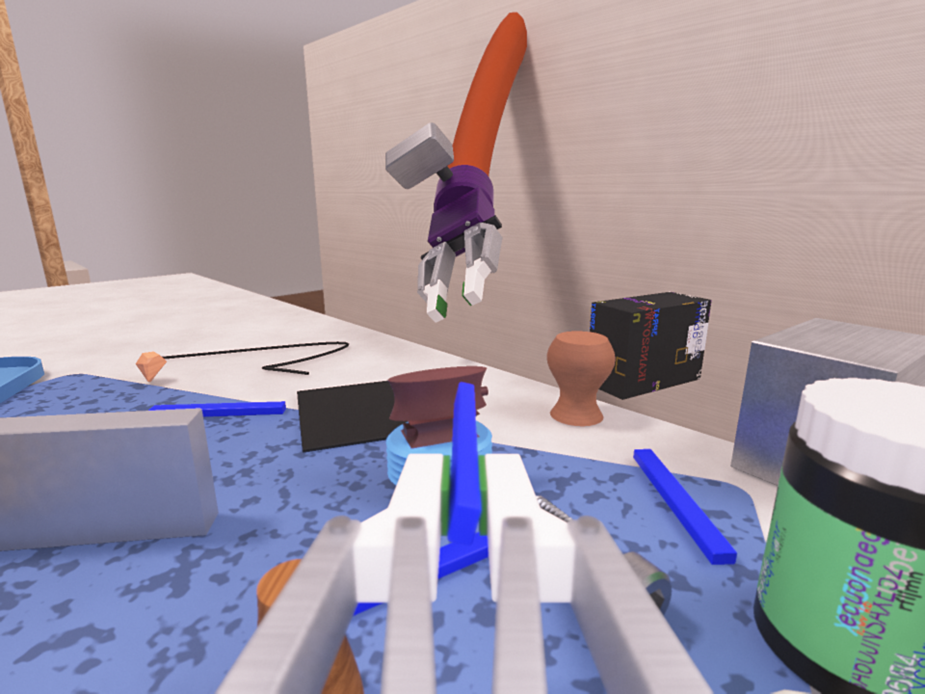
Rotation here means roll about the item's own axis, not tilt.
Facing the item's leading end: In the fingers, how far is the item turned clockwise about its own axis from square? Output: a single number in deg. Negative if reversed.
-13
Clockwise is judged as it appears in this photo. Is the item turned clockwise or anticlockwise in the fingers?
clockwise
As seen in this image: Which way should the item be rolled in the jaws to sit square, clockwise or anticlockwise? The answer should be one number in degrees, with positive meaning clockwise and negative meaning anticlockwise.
-13
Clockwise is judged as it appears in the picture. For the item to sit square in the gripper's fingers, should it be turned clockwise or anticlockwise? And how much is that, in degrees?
anticlockwise, 13°
